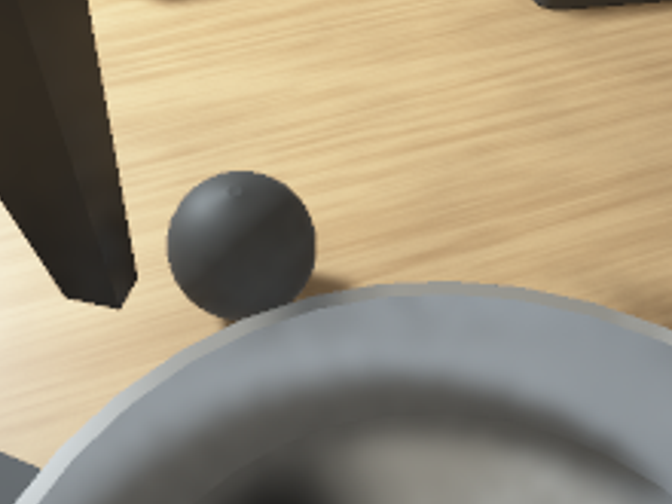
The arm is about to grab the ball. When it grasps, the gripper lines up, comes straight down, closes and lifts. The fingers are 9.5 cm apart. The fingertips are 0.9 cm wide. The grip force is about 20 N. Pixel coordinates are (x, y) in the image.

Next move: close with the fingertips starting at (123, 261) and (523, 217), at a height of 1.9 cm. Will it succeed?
Yes.
